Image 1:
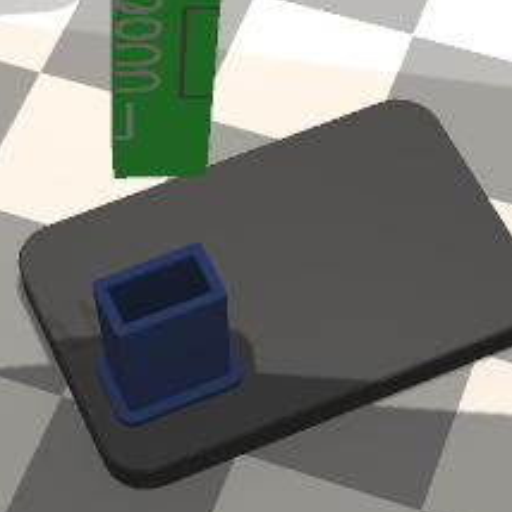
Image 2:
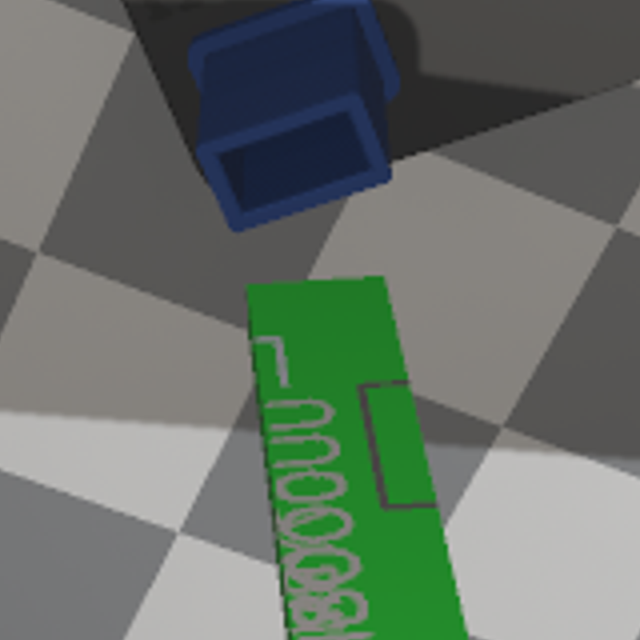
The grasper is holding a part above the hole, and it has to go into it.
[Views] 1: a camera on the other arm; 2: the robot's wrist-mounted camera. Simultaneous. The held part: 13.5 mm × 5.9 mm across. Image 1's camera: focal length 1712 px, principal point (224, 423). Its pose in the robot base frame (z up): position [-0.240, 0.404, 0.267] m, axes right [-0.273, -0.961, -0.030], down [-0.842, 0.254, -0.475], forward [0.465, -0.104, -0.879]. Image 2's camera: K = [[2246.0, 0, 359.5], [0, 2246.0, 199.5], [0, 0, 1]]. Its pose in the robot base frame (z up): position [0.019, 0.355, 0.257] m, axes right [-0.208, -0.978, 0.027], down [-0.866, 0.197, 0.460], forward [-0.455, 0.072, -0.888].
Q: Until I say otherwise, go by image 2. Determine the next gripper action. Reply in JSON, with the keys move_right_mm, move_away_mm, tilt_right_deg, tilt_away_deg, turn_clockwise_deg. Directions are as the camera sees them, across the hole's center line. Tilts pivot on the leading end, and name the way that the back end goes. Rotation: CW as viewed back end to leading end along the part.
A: {"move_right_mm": -2.1, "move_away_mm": 0.9, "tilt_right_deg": -5, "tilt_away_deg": -2, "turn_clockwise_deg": -19}
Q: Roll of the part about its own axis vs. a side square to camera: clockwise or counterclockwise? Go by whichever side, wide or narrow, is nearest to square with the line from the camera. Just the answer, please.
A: Clockwise
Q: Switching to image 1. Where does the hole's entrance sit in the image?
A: (159, 288)
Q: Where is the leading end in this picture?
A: (158, 161)
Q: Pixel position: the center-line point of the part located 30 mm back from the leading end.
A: (163, 27)
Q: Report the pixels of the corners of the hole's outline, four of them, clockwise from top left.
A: (106, 287), (193, 254), (212, 289), (124, 323)
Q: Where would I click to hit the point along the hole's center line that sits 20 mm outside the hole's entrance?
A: (150, 217)
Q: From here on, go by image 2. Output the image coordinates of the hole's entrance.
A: (294, 164)
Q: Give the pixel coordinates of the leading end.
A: (315, 303)
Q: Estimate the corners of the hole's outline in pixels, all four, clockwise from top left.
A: (216, 156), (347, 112), (371, 171), (242, 214)
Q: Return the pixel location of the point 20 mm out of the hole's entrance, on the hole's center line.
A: (294, 250)
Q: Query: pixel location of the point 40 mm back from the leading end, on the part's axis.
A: (361, 559)
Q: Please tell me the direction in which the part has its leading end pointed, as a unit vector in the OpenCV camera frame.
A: [-0.11, -0.49, 0.87]
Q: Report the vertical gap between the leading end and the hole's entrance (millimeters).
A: 32 mm
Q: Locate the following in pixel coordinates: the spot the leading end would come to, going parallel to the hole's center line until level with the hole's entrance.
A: (313, 157)
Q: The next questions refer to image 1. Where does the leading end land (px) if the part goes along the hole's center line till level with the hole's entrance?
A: (171, 283)
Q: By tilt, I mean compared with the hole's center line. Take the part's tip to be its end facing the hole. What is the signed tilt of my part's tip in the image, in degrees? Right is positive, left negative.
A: -5°
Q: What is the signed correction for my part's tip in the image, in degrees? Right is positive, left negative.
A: 5°
